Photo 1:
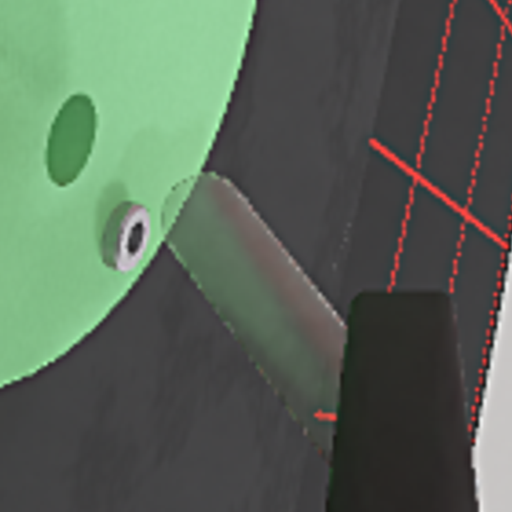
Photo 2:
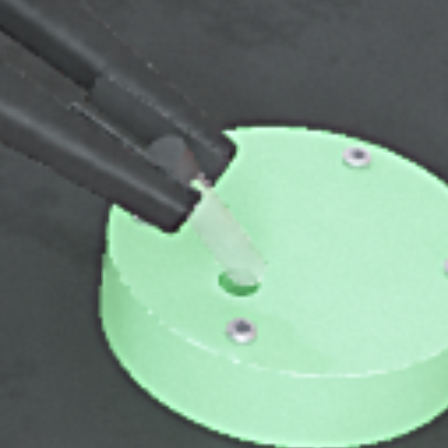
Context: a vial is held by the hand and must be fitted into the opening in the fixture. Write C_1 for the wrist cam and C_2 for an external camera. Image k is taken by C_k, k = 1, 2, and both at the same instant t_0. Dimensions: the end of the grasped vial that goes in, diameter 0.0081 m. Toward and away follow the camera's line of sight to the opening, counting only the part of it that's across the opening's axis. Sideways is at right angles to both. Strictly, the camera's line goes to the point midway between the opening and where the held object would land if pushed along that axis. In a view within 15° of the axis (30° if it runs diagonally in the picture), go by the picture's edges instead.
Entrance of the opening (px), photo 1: [71, 139]
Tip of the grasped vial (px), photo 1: [181, 188]
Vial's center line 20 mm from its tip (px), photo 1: [299, 344]
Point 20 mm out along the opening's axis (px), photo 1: [264, 179]
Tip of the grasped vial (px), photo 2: [254, 278]
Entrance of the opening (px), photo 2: [239, 282]
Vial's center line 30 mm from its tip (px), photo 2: [184, 184]
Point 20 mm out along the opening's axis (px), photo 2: [251, 206]
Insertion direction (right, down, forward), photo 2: [-0.05, 0.77, 0.63]
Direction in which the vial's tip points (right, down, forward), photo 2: [0.52, 0.62, 0.58]
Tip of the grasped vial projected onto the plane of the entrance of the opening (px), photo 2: [249, 309]
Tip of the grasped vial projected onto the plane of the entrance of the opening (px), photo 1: [105, 172]
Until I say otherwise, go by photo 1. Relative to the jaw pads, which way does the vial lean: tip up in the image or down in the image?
Up
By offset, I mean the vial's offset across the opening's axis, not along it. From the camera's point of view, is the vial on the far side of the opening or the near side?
The far side
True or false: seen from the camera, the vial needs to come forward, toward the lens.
True
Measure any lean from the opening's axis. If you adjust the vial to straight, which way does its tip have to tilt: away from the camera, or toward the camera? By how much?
Toward the camera, 13.3 degrees
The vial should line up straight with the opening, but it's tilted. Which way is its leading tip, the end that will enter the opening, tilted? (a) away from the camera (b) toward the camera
a
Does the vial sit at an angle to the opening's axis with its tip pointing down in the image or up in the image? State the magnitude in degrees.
Up, 32.2 degrees
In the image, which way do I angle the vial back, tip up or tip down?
Tip down
